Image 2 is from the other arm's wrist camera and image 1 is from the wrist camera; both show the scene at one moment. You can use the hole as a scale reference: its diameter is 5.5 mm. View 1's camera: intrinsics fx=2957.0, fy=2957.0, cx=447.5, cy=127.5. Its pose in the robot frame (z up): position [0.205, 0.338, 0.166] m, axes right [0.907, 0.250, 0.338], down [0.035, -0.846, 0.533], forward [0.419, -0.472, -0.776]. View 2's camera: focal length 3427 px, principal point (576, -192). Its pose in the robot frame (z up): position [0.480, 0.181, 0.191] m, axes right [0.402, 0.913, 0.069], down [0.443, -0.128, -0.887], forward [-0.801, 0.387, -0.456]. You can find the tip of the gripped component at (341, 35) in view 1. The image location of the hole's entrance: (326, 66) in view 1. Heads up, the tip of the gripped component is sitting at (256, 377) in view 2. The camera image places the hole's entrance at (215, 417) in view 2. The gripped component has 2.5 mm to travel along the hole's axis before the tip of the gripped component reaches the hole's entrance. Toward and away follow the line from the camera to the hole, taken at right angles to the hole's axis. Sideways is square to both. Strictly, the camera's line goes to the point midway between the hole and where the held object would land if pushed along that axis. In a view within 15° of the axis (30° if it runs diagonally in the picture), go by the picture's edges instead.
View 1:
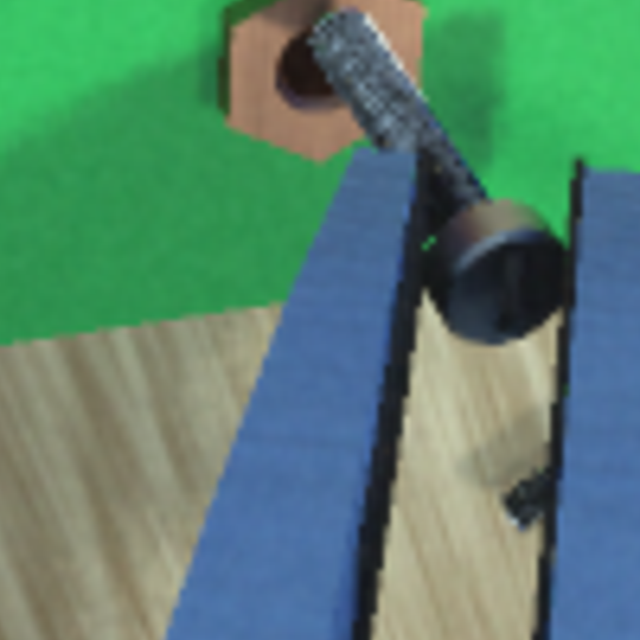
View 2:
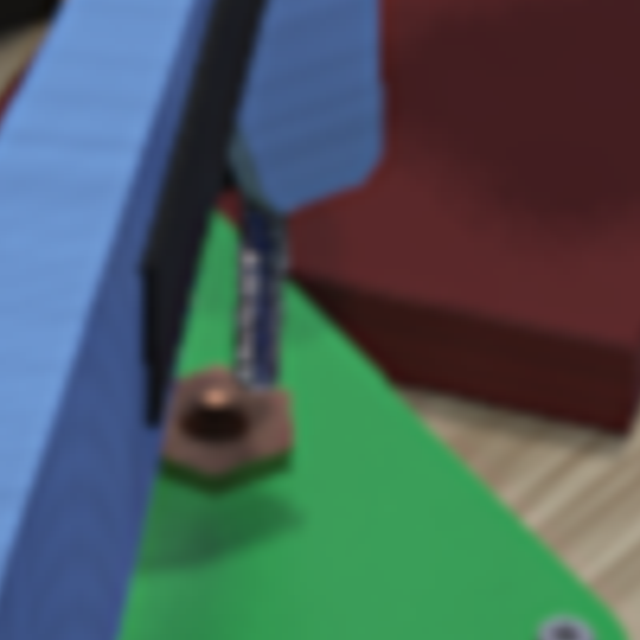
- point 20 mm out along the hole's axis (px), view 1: (436, 252)
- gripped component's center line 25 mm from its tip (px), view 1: (497, 274)
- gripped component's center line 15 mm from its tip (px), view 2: (263, 222)
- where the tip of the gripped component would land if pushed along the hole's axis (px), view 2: (255, 403)
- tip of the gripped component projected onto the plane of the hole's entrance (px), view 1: (328, 14)
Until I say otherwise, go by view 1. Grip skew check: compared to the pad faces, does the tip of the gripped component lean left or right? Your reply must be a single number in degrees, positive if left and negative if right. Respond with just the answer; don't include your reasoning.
26
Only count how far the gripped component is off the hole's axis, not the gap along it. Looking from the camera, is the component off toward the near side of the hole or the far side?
Near side
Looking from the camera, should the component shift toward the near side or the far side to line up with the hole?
Far side
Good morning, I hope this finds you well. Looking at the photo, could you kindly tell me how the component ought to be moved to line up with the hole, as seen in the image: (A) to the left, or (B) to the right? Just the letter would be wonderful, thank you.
A
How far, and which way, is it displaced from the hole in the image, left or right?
2 mm right
